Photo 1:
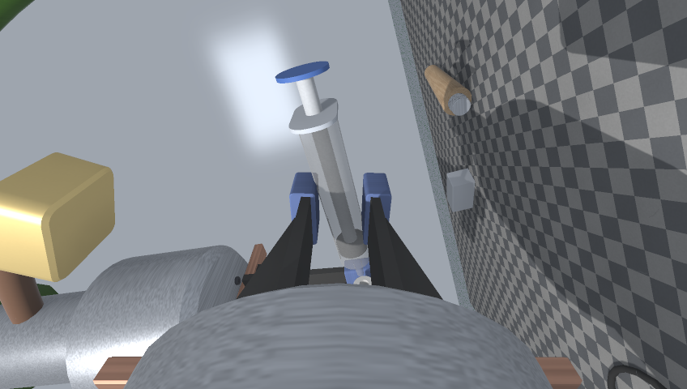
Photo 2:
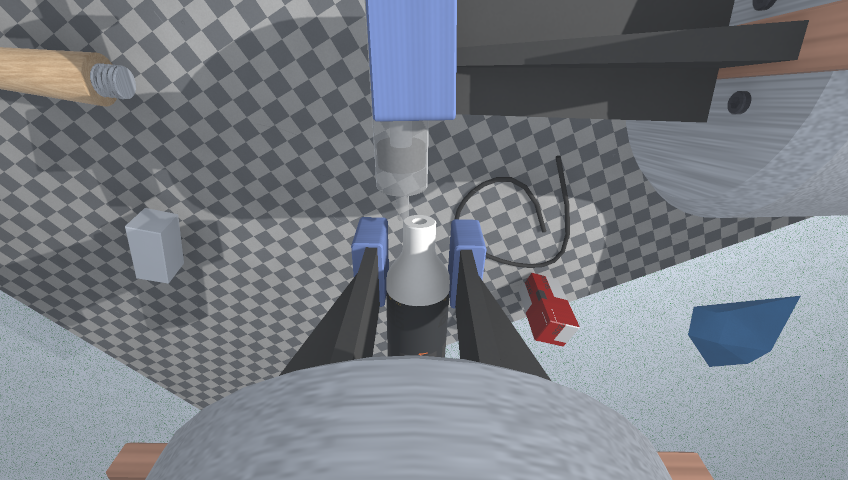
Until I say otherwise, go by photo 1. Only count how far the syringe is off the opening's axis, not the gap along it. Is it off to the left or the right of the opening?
left
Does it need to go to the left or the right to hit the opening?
right
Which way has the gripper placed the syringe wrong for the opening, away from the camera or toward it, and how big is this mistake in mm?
Away from the camera, 5 mm.
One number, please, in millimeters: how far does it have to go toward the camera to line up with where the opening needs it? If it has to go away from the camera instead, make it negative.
+5 mm
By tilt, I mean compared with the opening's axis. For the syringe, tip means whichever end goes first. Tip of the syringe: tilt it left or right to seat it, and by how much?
Left by 6°
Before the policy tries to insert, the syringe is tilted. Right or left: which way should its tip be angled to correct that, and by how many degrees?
Left, 6 degrees
